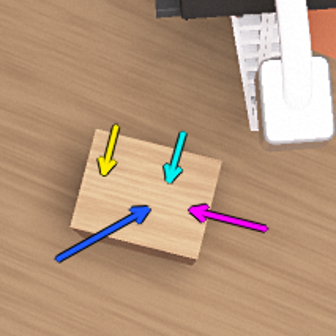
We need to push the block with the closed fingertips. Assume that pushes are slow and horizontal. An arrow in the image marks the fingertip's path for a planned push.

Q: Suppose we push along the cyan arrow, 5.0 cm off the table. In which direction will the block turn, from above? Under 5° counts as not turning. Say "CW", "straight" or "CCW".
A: CW
